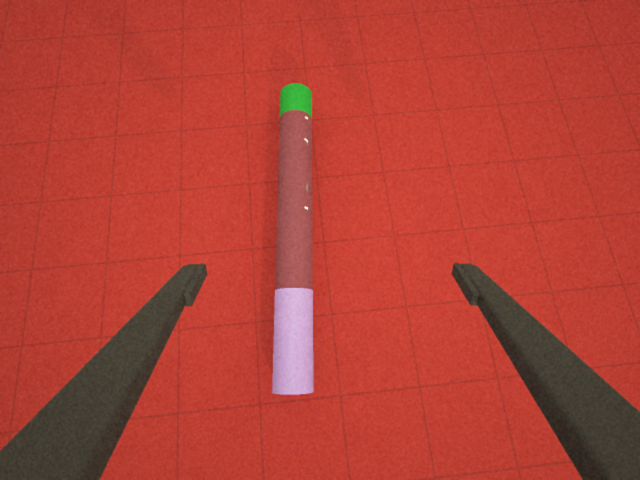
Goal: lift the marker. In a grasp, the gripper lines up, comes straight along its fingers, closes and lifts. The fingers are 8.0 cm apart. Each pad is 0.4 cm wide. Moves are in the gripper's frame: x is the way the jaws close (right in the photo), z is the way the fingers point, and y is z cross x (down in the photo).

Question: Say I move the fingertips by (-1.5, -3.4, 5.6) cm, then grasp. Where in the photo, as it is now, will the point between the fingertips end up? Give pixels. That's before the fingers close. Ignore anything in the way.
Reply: (290, 128)

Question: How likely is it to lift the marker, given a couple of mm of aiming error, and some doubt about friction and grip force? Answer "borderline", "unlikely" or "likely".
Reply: unlikely

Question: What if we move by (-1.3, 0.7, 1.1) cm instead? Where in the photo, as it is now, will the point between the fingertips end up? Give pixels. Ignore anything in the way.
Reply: (291, 267)

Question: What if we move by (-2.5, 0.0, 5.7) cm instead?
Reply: (272, 202)

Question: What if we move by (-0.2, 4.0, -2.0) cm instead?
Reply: (323, 405)

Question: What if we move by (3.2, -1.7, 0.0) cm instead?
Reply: (434, 219)
